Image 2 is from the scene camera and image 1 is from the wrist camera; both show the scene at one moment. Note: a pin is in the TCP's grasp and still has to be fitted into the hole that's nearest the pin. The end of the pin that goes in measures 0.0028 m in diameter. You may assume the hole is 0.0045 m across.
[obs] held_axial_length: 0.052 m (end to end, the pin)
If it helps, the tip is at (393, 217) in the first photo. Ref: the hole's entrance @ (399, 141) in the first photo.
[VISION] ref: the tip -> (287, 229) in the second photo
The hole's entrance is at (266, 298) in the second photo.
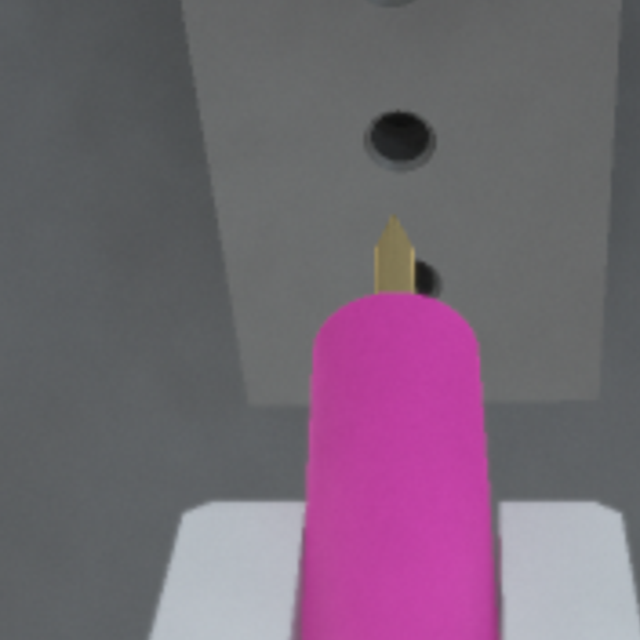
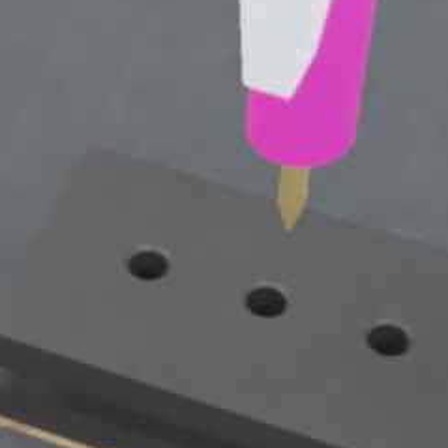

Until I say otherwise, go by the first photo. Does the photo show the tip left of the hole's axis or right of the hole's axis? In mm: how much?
0 mm

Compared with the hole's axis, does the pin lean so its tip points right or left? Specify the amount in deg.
Left, 2°

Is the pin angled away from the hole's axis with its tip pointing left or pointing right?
Left

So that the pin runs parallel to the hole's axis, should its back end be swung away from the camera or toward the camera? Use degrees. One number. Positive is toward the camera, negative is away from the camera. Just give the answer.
0

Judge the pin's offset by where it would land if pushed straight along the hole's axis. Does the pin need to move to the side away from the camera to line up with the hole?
Yes

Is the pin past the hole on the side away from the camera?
No
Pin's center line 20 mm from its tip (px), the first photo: (396, 407)
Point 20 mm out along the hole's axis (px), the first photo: (392, 305)
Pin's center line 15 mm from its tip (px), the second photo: (300, 130)
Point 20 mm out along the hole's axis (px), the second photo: (283, 170)
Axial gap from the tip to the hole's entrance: 12 mm
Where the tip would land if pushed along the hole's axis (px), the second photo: (278, 301)
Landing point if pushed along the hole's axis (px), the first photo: (397, 127)

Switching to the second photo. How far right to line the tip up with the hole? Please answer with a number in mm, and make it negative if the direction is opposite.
-1

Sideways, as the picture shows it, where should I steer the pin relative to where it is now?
Further left
